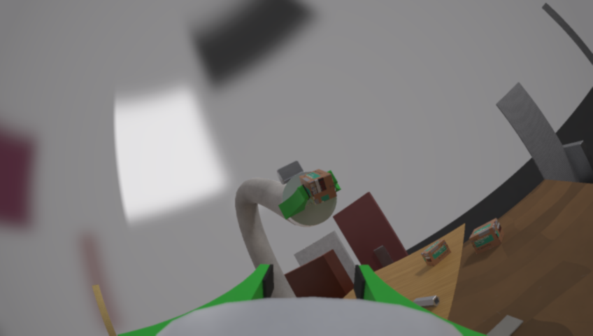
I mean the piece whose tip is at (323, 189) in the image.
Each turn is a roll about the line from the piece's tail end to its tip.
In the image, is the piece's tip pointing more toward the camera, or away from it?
toward
